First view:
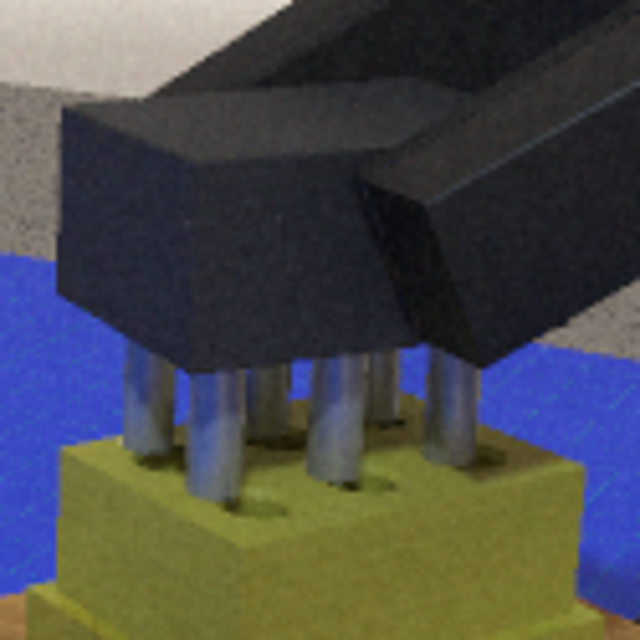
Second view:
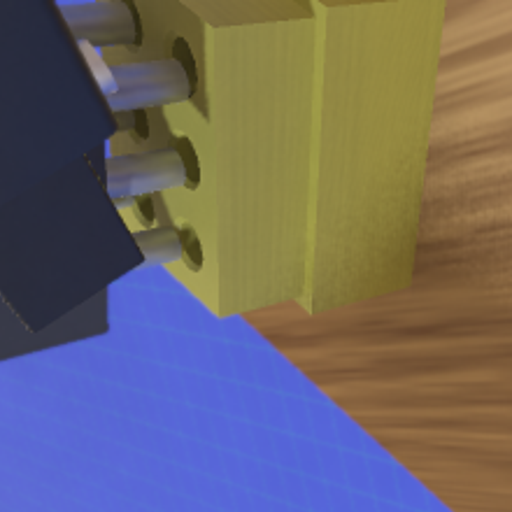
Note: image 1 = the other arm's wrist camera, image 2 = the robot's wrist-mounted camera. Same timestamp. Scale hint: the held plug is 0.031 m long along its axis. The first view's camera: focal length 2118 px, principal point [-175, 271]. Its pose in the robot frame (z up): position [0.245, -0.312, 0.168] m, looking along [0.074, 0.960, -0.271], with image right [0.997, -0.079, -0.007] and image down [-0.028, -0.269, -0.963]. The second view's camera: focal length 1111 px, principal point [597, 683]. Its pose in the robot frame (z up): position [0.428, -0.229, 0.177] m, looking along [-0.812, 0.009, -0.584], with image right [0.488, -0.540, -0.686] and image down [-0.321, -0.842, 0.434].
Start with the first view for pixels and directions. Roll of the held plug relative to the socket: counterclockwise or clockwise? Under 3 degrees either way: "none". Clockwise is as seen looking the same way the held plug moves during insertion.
Clockwise

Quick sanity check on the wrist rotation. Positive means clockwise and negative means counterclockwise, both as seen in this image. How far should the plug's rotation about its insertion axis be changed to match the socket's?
-8°

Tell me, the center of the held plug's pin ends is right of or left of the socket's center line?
Left

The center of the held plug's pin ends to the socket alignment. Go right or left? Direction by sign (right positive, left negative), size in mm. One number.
2

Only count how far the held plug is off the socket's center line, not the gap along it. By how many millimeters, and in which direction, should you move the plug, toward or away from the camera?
1 mm toward the camera

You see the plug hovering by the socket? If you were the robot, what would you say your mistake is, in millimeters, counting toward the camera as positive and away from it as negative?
-1 mm
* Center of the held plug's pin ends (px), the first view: [296, 450]
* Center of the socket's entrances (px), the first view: [319, 456]
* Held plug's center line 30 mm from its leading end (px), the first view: [314, 127]
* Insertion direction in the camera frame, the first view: [0.01, 0.96, 0.27]
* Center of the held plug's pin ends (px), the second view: [150, 138]
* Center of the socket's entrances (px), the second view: [158, 137]
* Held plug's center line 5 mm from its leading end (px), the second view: [114, 144]
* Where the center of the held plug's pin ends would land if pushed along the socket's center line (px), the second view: [151, 138]
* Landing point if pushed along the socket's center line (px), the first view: [296, 452]

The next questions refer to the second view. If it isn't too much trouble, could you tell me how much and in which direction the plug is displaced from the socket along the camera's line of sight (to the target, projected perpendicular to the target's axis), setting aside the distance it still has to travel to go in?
2 mm away from the camera
